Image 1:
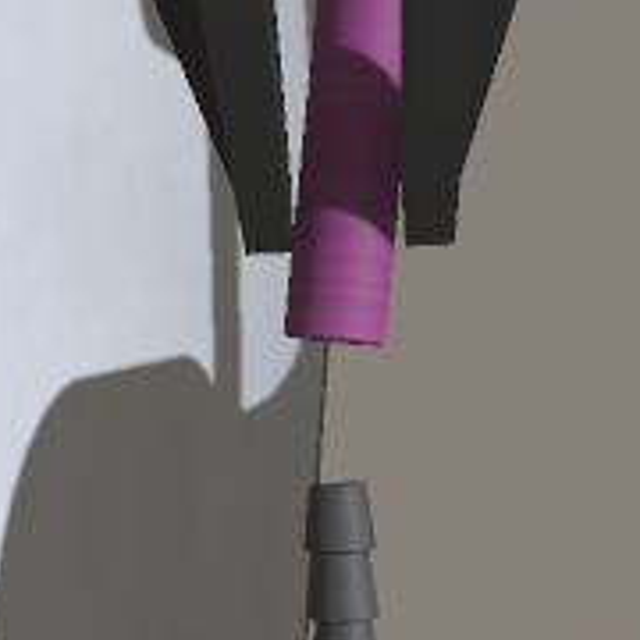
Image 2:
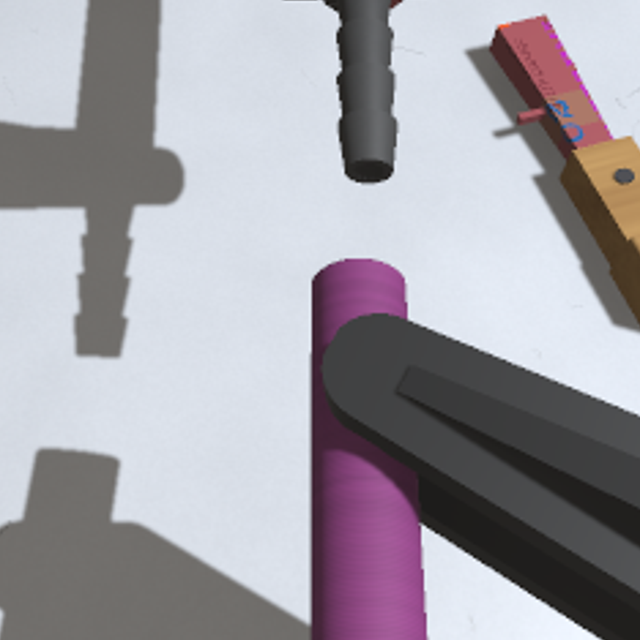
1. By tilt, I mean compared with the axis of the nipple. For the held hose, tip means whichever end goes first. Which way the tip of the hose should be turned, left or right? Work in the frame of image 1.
It should be turned to the right.

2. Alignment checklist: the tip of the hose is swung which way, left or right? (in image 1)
left

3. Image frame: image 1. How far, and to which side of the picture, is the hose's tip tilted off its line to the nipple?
8° to the left

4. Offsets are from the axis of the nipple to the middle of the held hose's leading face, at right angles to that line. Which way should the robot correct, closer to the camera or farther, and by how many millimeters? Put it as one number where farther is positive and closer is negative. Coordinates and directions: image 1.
-1.6 mm

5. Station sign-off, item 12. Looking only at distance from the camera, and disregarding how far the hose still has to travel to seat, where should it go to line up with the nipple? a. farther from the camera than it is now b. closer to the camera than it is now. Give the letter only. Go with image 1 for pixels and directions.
b
